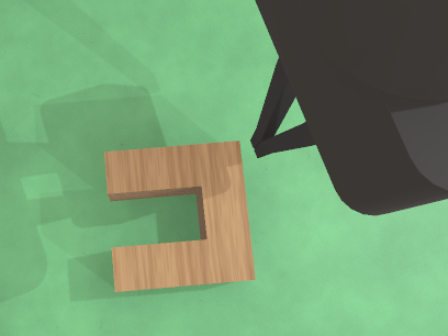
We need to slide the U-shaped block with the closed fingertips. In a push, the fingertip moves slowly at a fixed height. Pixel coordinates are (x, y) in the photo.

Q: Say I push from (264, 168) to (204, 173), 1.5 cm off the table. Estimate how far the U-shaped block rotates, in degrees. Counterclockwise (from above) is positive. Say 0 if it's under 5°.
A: 18
